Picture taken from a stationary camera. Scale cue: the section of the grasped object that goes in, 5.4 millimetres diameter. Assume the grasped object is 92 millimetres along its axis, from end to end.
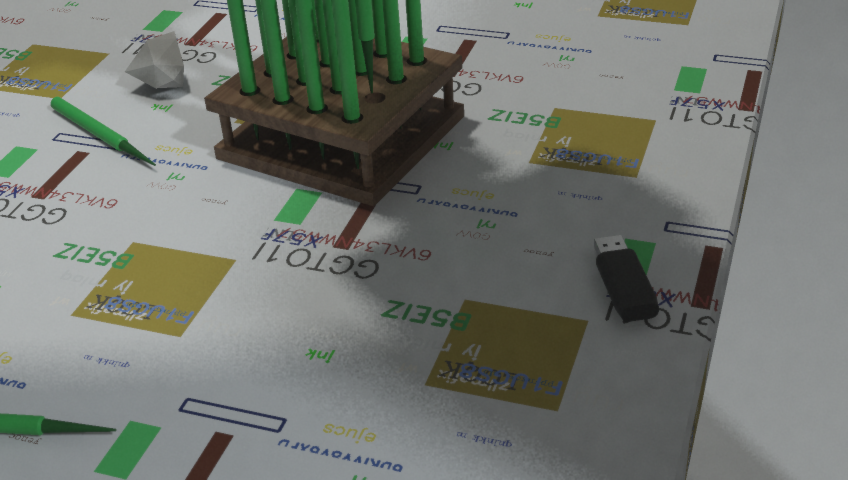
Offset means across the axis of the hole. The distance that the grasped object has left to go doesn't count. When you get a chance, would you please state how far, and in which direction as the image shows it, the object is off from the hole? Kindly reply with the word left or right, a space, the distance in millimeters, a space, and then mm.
left 1.2 mm
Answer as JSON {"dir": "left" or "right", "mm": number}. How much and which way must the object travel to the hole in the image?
{"dir": "right", "mm": 1.2}
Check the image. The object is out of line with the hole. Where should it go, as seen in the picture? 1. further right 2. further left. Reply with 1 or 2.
1
